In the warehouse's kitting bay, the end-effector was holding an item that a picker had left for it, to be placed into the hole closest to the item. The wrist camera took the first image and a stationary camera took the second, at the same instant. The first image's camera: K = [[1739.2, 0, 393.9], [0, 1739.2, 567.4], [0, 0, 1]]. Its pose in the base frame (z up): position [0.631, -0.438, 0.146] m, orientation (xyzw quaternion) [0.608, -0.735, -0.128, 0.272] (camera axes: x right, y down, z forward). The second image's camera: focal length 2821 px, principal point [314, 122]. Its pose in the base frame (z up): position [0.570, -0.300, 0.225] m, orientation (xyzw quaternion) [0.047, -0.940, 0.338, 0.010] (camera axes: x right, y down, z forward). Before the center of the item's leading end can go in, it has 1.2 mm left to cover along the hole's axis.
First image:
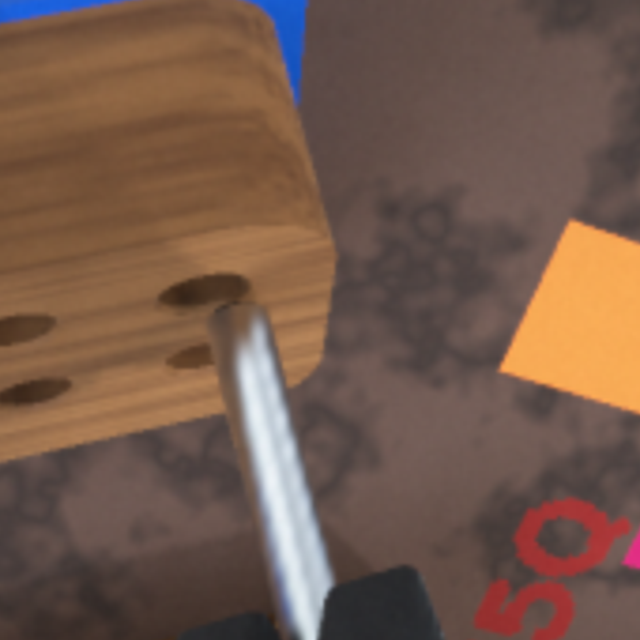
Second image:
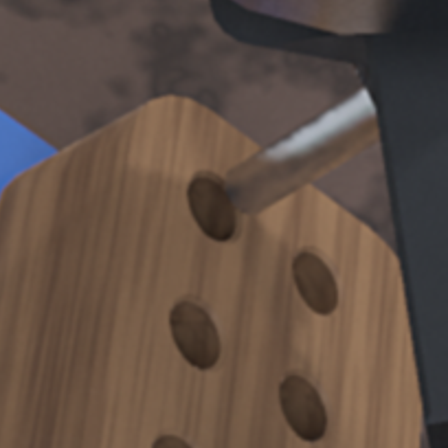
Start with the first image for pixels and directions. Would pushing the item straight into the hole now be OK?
No. Swing the item's rear end 5° to the far side, pivoting on its leading end. Move the item 2 mm left and 2 mm to the near side. Then slide it straight in.

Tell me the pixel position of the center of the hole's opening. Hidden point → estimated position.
[202, 294]

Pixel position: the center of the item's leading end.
[235, 313]

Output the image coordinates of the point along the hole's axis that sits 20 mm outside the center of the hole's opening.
[271, 566]

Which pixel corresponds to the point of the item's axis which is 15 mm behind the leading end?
[283, 508]

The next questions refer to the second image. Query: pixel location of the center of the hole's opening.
[215, 207]

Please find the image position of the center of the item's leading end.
[241, 193]

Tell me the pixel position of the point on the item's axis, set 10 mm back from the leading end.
[319, 145]

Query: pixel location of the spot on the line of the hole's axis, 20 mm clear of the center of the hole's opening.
[390, 117]

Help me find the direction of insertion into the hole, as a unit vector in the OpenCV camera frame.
[-0.74, 0.38, 0.56]

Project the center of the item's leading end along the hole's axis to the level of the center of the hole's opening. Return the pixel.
[231, 198]

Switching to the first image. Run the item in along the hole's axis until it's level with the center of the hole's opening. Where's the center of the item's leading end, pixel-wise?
[231, 297]

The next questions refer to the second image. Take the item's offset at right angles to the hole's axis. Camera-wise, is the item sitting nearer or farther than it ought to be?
farther

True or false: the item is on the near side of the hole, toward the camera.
False
